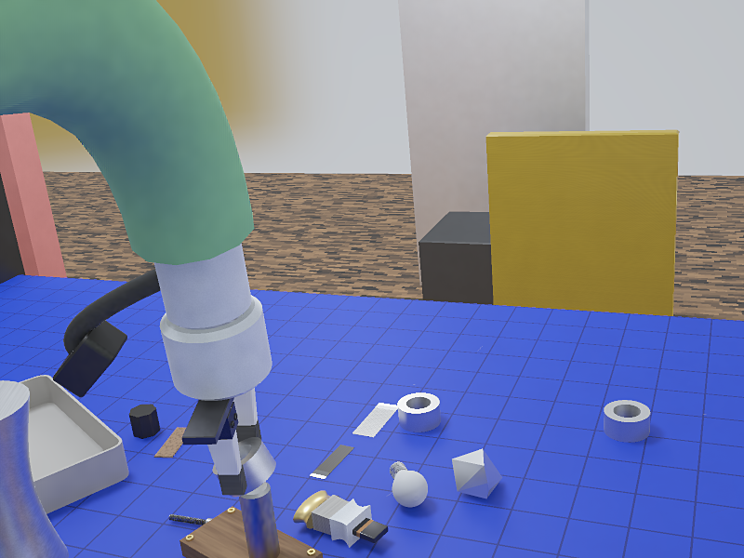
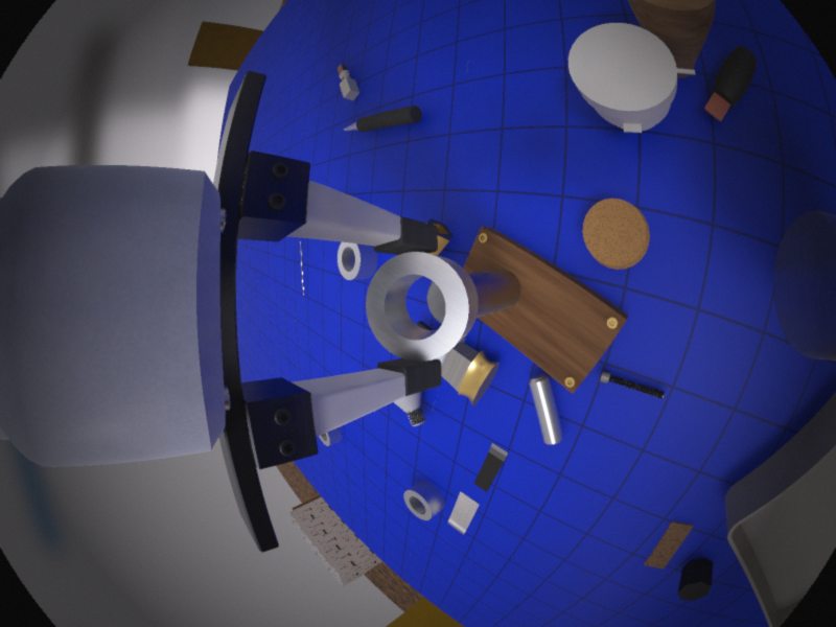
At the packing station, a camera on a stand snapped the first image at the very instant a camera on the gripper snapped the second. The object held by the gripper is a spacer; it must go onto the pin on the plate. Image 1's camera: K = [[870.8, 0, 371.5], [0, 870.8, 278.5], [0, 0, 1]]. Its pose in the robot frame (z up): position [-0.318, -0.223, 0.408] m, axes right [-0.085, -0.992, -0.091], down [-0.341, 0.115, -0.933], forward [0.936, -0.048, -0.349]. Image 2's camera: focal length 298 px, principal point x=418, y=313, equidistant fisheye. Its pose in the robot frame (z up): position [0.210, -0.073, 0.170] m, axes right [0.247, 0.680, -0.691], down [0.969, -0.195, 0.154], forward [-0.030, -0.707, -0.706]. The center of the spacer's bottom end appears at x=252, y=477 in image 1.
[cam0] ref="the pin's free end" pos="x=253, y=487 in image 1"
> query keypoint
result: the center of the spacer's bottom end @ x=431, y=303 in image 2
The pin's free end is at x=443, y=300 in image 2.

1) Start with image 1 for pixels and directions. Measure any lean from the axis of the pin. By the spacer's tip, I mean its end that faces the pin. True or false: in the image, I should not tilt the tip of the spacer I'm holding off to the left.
False
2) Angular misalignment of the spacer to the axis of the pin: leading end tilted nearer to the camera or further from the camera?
nearer
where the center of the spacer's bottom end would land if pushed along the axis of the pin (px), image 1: x=253, y=487
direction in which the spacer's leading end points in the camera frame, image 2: [0.36, -0.11, 0.93]
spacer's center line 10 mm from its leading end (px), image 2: x=423, y=305
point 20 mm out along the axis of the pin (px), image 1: x=249, y=462
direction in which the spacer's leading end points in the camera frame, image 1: [0.48, 0.83, 0.29]
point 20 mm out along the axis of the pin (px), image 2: x=410, y=307
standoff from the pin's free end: 7.7 mm
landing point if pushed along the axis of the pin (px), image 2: x=443, y=300
